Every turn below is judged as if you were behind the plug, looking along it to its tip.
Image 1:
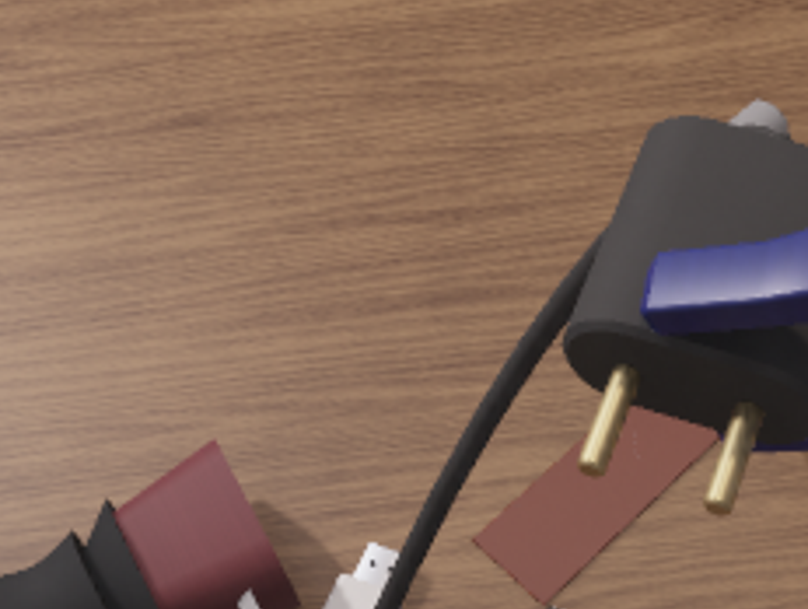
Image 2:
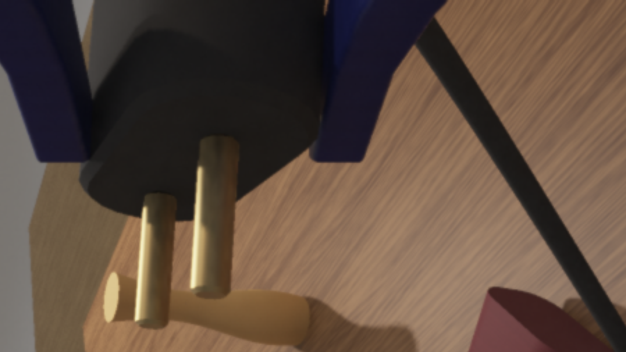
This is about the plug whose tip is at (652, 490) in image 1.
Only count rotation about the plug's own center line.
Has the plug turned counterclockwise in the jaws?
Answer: yes
